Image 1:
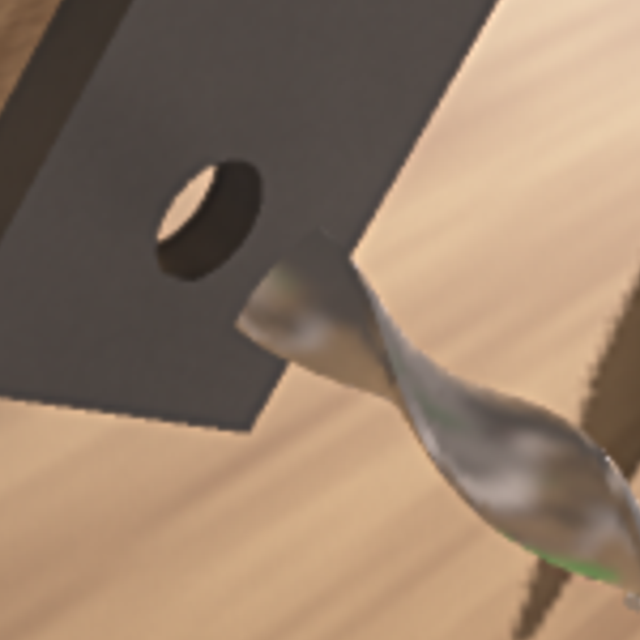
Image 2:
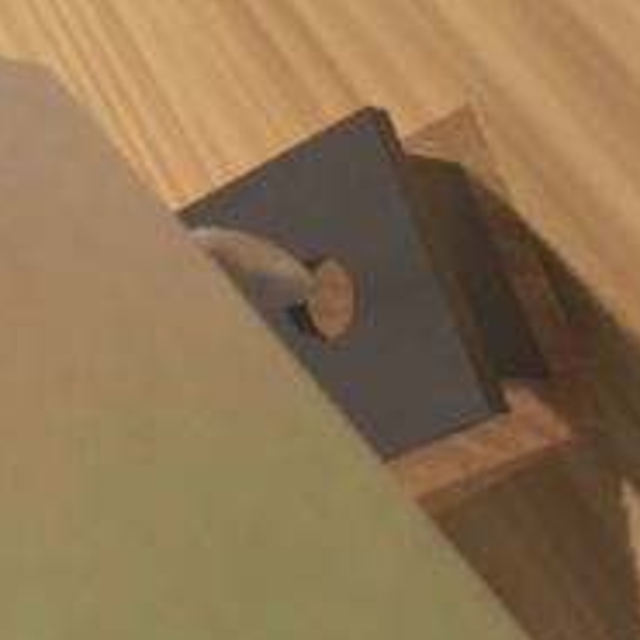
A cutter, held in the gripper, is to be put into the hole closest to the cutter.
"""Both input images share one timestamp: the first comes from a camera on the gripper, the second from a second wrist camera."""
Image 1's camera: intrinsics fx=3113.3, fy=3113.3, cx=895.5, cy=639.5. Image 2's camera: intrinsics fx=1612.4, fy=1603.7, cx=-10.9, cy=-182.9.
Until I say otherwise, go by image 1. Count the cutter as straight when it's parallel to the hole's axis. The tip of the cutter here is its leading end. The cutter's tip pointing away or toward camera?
toward
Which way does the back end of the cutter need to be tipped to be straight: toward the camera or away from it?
The back end needs to be tipped toward the camera.
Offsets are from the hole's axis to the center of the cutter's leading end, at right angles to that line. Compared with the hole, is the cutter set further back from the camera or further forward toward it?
Further back
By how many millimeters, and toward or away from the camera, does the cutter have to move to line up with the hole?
0.7 mm toward the camera.
